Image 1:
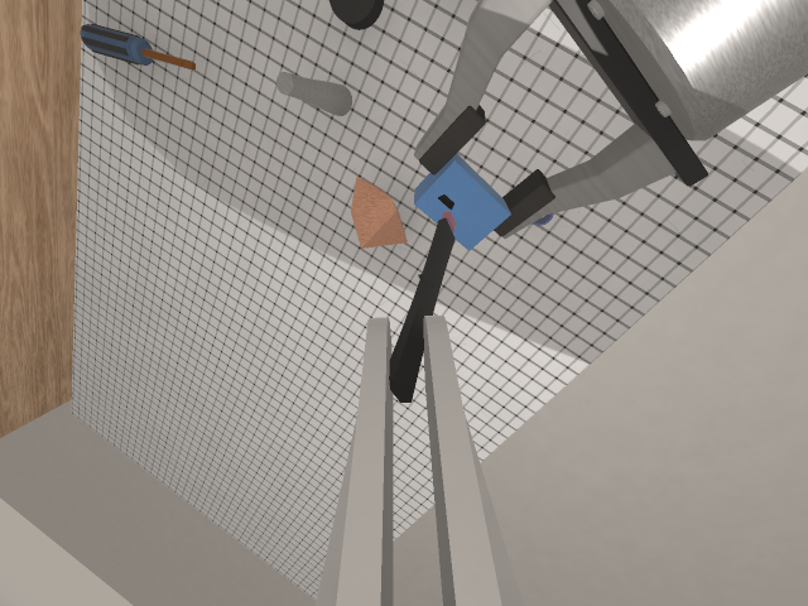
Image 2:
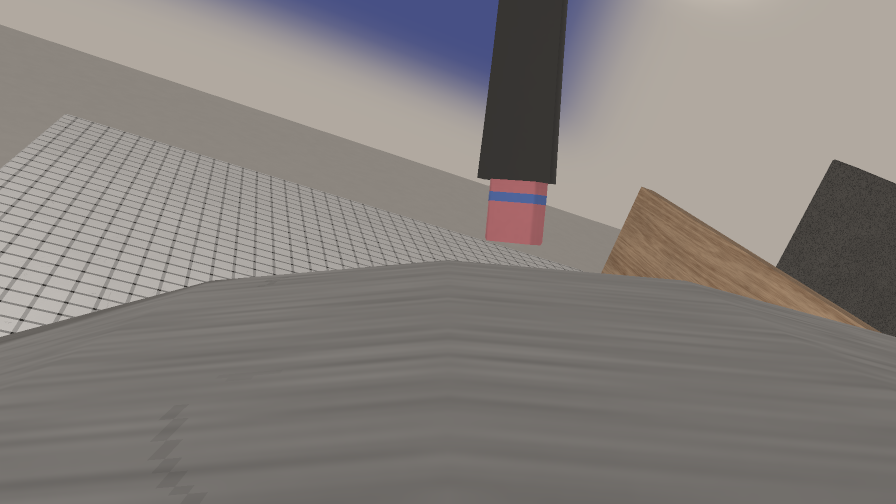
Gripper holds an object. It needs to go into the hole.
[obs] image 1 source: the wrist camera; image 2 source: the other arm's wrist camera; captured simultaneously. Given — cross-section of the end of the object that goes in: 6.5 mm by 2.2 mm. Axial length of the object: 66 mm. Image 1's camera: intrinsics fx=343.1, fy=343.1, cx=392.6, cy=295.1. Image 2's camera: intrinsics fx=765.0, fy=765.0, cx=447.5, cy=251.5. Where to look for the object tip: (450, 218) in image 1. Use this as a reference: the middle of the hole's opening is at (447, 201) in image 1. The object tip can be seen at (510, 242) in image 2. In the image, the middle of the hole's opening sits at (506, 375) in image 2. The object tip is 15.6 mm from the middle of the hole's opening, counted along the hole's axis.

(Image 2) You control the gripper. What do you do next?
Swing the object's back end 4° to the left and 14° toward the viewer, pivoting on its tip. Turn it 23° anticlockwise, as seen from its back end. Then slide it straight in.
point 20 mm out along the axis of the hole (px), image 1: (451, 225)
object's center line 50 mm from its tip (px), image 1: (415, 330)
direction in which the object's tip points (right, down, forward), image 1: [0.27, -0.67, 0.69]
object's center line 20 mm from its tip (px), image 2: (528, 56)
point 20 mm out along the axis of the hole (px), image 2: (510, 202)
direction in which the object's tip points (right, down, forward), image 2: [-0.09, 1.00, 0.04]
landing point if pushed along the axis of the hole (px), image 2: (507, 376)
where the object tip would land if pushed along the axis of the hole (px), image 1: (447, 200)
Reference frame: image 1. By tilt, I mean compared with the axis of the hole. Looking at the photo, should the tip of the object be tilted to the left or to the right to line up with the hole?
To the left.
